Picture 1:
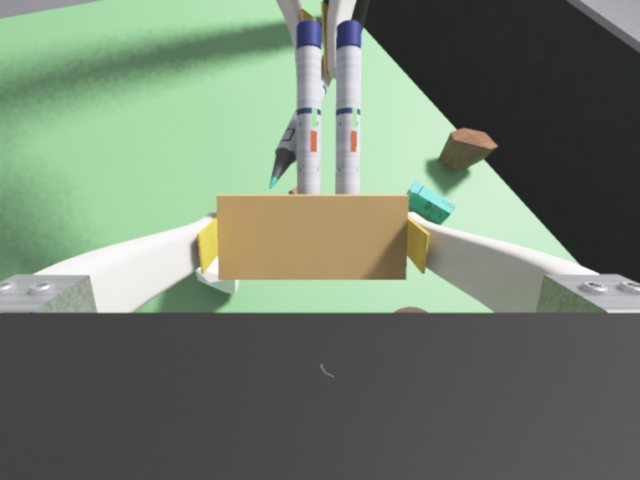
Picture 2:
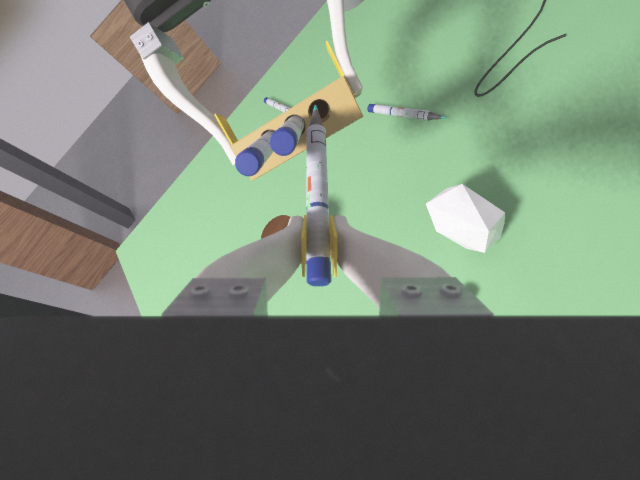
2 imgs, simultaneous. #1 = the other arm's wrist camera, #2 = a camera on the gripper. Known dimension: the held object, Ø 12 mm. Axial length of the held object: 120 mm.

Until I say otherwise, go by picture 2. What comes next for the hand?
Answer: Swing the held object's back end 40° up in the image, pivoting on its leading end. Shift the held object 0.0026 m right and 0.0035 m down in the image. Then push it straight in.

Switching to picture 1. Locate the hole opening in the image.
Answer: (270, 194)

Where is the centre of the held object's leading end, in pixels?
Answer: (270, 187)

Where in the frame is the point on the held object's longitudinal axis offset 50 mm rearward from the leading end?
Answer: (301, 121)

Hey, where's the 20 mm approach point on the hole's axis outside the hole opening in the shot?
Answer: (270, 154)

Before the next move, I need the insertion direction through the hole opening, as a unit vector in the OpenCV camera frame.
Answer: [0.00, 1.00, 0.09]

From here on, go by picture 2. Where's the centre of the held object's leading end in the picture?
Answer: (315, 105)

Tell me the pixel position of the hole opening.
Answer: (319, 111)

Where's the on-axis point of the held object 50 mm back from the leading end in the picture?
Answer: (316, 166)

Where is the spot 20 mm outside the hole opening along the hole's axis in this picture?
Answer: (319, 112)

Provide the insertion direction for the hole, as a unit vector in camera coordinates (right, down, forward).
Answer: [0.03, -0.39, 0.92]

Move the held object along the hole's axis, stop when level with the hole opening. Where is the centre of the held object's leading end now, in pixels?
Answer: (315, 105)

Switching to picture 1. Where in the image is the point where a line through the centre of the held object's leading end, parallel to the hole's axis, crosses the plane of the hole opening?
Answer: (270, 194)

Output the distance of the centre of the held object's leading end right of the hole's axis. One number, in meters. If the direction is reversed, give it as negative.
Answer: 0.0000

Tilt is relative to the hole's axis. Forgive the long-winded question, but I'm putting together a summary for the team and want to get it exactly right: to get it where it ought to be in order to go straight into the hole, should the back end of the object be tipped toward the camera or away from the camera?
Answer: Toward
